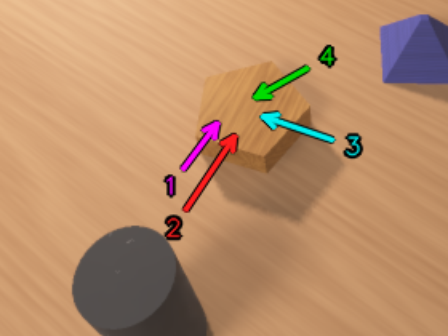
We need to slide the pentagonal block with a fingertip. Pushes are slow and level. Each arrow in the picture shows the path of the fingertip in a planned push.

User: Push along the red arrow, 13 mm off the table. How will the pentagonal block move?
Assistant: It slides along with almost no turn.

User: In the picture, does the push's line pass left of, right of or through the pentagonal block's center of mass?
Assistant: Through it
